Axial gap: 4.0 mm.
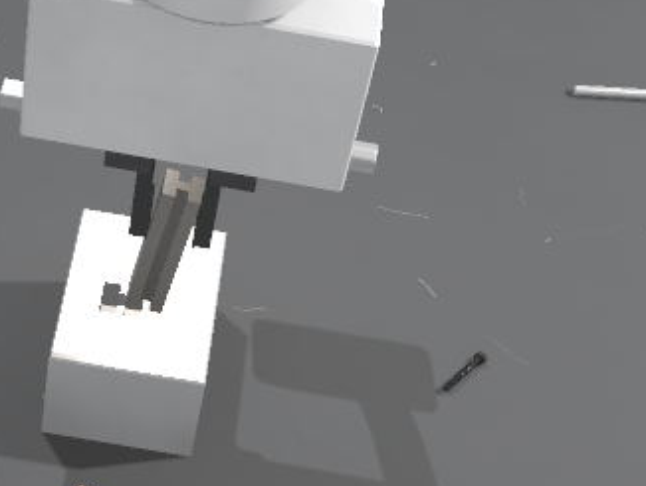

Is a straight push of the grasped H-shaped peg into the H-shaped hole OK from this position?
Not yet. Tilt the grasped H-shaped peg's top 8 degrees left, pivoting on its tip. Move the grasped H-shaped peg 8.0 mm left. Then slide it straight in.
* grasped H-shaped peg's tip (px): (145, 296)
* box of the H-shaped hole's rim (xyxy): [98, 282, 145, 317]
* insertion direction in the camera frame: [-0.11, 0.67, 0.74]
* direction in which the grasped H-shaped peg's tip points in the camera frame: [-0.24, 0.66, 0.71]
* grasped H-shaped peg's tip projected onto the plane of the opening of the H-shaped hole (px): (144, 303)
